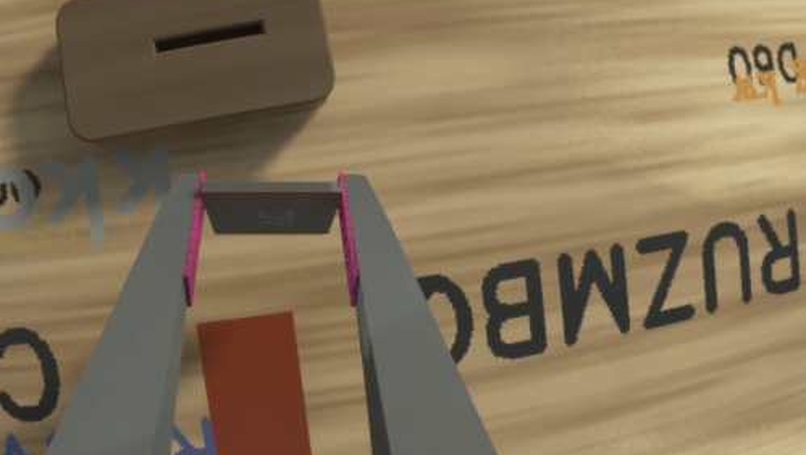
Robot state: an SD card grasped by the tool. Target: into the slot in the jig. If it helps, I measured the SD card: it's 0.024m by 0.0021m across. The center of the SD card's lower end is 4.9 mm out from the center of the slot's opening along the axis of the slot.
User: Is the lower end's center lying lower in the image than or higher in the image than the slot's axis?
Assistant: Lower
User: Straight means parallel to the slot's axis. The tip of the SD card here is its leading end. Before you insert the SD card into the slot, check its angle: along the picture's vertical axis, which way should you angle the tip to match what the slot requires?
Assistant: Up
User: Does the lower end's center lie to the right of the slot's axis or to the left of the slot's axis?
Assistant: Right
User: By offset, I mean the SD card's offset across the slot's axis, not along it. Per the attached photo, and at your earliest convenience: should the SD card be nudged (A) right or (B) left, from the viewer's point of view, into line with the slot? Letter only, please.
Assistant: B
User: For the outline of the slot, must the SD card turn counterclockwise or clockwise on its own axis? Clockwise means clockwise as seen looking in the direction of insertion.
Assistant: Counterclockwise
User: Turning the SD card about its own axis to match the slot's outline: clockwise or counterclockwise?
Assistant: Counterclockwise
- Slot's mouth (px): (208, 37)
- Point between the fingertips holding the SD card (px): (271, 186)
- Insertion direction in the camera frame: [0.00, 0.03, 1.00]
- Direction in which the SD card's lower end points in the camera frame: [0.00, 0.28, 0.96]
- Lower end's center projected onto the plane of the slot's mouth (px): (271, 229)
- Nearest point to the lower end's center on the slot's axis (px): (206, 31)
